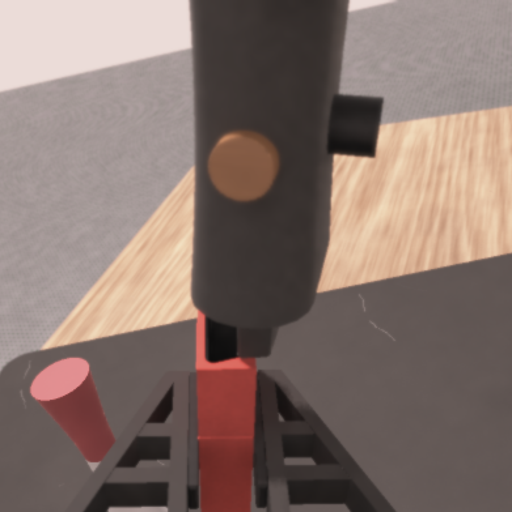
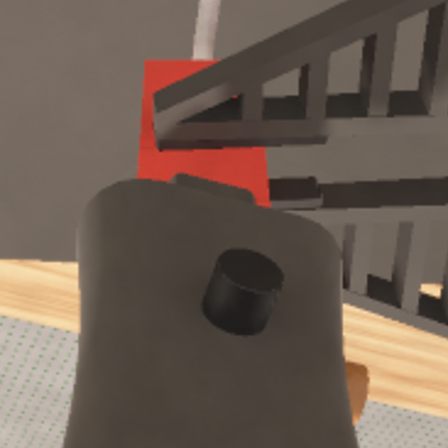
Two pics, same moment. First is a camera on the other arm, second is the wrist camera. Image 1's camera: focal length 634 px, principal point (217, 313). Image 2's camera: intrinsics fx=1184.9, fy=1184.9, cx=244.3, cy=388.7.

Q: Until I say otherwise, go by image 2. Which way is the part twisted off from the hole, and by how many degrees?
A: Clockwise, 16°

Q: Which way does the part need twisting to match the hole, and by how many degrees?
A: Counterclockwise, 16°

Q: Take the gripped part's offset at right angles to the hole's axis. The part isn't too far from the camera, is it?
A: No, it isn't.

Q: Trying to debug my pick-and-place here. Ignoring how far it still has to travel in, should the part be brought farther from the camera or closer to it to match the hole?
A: Farther

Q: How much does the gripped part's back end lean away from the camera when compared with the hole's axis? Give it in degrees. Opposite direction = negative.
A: 0
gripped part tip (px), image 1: (261, 335)
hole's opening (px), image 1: (225, 332)
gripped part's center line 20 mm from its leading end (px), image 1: (266, 224)
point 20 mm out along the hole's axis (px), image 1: (225, 223)
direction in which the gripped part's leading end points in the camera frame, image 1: [0.00, 0.82, 0.57]
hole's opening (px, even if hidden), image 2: (202, 231)
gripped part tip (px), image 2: (210, 195)
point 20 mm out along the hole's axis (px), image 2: (203, 321)
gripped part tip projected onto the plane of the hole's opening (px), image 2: (210, 195)
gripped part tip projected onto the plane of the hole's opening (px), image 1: (261, 335)

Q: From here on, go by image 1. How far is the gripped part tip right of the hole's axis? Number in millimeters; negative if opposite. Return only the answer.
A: +6.0

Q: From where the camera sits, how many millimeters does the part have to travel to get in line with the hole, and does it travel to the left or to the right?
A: 6.0 mm, to the left
